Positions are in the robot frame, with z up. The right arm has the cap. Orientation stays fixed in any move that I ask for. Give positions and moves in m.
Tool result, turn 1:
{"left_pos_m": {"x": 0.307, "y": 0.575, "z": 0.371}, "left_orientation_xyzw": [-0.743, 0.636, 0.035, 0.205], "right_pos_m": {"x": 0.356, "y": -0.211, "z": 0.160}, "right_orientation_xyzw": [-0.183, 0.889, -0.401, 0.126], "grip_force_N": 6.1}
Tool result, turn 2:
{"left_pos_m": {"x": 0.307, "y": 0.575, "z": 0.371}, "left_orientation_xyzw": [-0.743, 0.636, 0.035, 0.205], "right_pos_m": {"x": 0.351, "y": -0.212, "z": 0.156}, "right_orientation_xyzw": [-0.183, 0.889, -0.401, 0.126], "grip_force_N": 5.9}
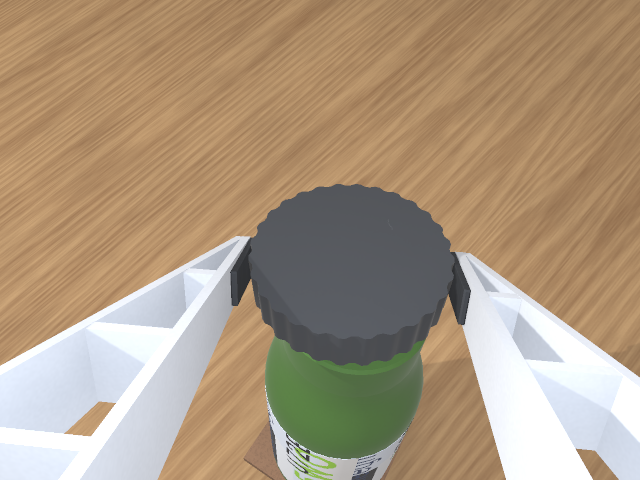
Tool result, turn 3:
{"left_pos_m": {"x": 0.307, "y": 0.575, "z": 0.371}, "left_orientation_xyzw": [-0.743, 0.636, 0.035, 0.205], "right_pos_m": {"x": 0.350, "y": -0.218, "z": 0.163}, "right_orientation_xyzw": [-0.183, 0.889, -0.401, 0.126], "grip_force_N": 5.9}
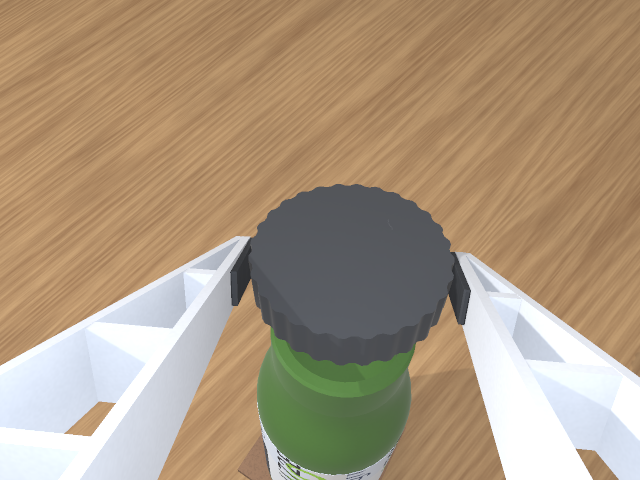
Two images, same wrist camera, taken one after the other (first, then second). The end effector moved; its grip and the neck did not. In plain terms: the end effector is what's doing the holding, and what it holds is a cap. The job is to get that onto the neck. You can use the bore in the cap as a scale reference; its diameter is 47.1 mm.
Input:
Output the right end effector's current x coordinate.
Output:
0.350
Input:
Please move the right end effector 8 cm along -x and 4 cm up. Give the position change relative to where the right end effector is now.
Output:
{"x": -0.080, "y": 0.000, "z": 0.040}
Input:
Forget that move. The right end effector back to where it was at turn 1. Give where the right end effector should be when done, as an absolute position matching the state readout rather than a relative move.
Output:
{"x": 0.356, "y": -0.211, "z": 0.160}
